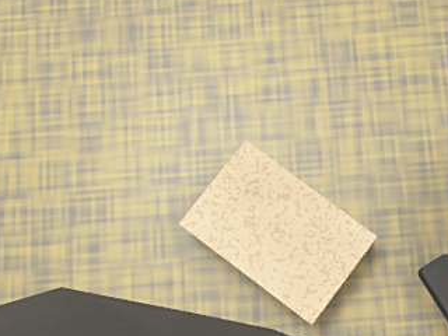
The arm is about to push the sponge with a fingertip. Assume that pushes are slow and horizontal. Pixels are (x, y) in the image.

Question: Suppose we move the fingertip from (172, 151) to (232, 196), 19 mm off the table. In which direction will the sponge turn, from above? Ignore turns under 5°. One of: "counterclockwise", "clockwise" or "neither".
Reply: neither
